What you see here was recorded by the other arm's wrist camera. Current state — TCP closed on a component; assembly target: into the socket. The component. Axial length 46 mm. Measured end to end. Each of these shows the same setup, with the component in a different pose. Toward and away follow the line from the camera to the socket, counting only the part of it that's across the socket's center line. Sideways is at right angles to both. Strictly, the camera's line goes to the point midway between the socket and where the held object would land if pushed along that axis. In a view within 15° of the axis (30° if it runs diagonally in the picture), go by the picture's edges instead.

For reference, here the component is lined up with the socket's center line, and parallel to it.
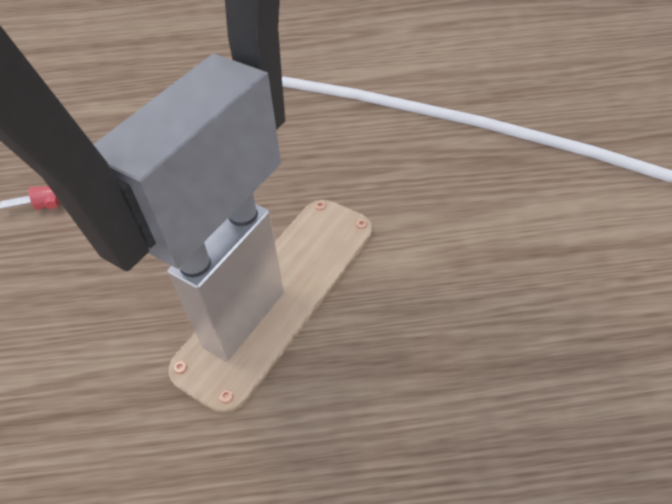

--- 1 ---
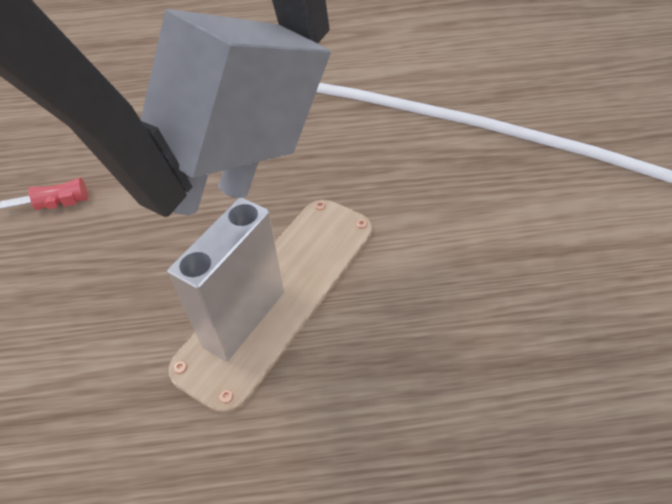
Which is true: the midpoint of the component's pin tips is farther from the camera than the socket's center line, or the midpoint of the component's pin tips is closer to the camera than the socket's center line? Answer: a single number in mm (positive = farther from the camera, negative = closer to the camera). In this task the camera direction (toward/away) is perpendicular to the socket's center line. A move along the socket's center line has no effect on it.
0

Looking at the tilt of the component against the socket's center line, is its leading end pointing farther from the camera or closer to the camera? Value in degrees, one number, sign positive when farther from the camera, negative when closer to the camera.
-13

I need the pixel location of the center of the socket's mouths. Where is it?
(220, 238)

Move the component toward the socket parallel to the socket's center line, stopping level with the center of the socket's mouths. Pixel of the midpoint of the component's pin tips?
(220, 238)

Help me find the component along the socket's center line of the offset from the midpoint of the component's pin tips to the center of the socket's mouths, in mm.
17 mm

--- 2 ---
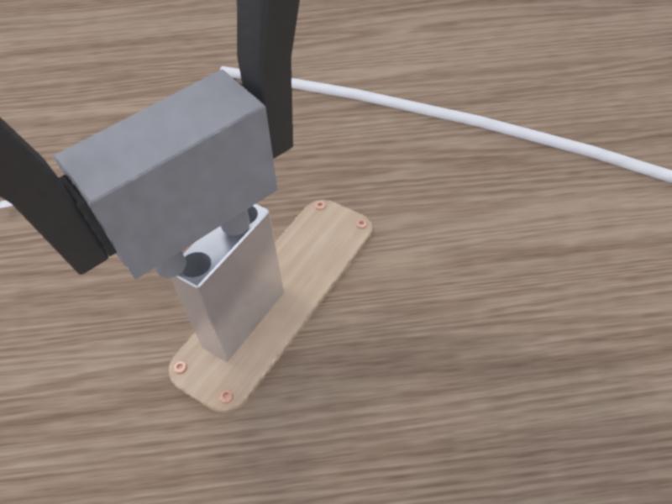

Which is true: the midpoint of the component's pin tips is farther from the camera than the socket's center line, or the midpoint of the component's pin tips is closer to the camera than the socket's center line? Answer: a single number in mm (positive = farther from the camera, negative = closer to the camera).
-1

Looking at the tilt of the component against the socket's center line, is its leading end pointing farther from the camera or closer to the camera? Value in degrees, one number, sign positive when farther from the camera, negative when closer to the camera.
+5

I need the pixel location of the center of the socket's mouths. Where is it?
(220, 238)

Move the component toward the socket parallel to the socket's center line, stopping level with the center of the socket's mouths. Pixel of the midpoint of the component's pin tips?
(204, 247)

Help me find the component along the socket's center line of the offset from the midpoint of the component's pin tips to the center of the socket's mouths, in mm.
1 mm

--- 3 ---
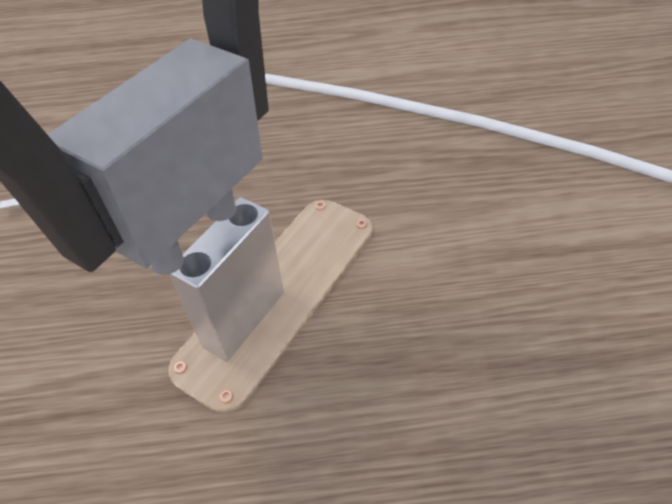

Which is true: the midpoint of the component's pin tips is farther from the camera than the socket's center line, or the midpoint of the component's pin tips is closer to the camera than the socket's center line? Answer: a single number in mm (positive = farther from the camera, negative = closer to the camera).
-5

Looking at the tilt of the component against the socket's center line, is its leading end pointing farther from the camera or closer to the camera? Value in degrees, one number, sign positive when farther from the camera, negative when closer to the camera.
0

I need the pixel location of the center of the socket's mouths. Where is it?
(220, 238)

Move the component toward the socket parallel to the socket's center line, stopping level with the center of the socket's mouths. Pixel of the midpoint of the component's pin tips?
(202, 256)

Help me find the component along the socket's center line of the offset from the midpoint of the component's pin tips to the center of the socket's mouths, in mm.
9 mm

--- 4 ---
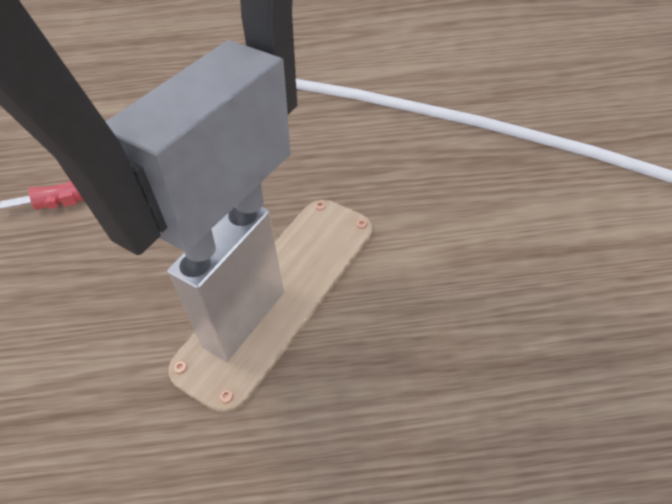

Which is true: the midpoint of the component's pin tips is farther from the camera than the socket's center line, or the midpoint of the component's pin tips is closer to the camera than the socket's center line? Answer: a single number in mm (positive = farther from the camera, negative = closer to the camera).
+1

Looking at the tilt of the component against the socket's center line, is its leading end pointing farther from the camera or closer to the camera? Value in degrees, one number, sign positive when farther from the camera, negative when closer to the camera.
-2

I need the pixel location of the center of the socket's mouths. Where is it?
(220, 238)

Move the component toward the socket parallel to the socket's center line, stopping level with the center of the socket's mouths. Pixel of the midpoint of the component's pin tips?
(228, 235)

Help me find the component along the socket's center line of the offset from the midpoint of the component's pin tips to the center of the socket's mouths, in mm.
4 mm
